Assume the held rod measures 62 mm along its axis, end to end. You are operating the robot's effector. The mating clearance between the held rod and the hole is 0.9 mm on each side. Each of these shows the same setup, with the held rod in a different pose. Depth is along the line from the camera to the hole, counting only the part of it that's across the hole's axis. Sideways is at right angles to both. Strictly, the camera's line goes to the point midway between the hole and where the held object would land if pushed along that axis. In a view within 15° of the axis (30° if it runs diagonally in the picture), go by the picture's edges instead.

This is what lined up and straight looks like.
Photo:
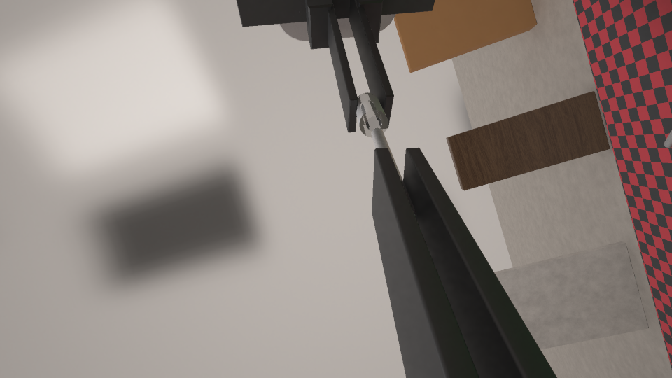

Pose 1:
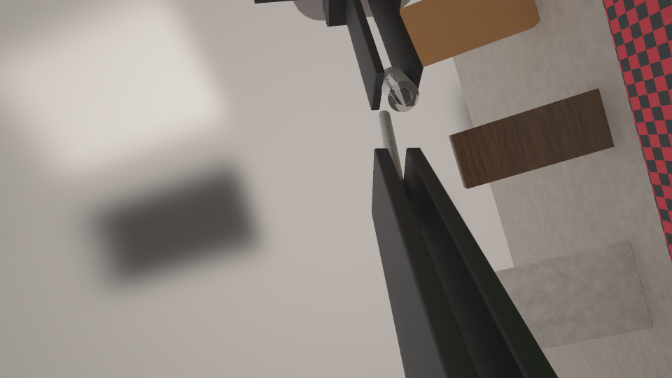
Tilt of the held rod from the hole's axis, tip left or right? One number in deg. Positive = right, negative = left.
8

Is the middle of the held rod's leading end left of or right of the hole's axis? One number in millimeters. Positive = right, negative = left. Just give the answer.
-10

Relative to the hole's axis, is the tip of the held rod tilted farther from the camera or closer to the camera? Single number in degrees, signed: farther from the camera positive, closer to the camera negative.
-7
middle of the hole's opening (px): x=403, y=96
